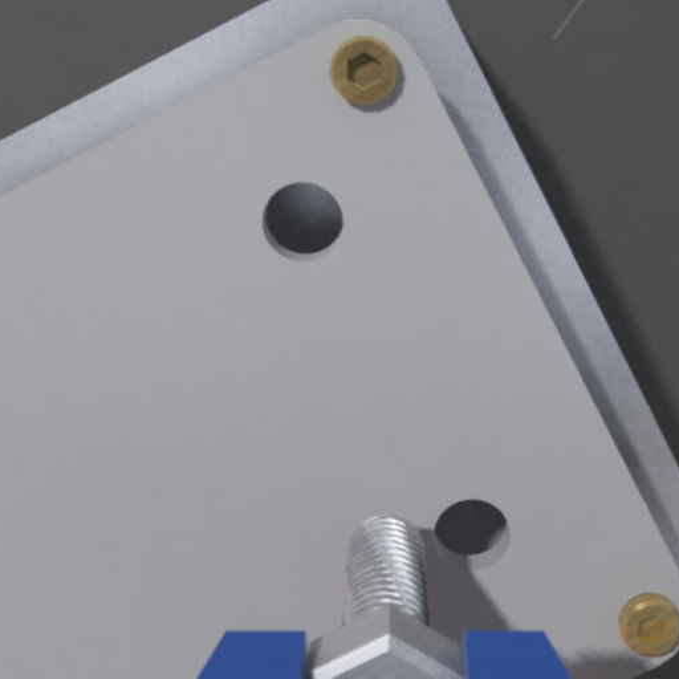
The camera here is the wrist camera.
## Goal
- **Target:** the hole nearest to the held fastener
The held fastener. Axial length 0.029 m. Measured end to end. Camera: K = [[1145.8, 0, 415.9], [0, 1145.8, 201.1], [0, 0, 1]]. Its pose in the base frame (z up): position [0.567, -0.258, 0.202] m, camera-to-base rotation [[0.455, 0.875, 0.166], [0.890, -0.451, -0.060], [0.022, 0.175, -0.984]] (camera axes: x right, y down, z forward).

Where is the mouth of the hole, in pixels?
(471, 535)

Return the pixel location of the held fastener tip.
(386, 548)

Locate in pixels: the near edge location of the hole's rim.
(469, 499)

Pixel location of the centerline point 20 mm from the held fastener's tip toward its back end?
(385, 660)

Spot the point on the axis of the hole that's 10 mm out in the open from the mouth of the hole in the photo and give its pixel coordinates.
(478, 580)

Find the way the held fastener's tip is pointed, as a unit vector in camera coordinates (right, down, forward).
[-0.02, -0.17, 0.98]

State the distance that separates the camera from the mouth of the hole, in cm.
13.1 cm

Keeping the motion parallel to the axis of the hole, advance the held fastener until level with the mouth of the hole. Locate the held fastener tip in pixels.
(386, 513)

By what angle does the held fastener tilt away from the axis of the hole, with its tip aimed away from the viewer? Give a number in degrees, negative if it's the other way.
0

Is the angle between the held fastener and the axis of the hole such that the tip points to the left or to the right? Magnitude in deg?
0 deg

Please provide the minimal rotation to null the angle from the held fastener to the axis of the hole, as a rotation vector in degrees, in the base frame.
[0, 0, 0]

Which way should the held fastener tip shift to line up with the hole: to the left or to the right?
right

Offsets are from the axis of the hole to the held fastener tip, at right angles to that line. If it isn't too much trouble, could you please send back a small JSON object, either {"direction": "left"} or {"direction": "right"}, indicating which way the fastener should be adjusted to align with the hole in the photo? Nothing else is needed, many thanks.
{"direction": "right"}

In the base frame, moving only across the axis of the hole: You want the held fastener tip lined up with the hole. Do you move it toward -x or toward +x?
+x

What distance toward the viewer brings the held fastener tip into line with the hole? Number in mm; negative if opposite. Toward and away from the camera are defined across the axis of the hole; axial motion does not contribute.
-3.2

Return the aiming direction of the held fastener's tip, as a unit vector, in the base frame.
[0.00, 0.00, -1.00]
